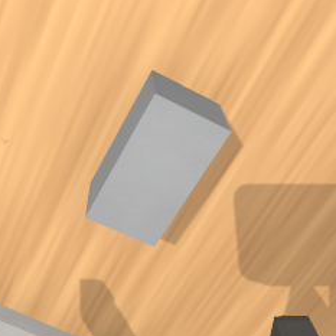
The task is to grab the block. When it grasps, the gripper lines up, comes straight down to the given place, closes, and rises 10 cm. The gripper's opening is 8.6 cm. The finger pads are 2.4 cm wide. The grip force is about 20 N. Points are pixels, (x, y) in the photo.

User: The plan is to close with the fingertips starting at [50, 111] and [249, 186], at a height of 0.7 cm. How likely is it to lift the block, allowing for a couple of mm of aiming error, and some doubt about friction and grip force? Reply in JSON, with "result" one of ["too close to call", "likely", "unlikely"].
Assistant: {"result": "likely"}
